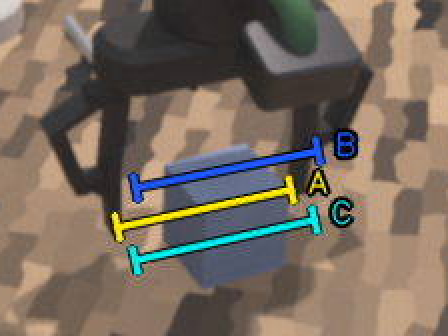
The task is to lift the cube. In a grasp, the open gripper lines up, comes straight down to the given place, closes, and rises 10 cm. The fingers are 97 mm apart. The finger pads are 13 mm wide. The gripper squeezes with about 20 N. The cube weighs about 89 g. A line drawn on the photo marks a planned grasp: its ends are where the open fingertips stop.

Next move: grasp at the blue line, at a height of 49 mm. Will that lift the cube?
No.
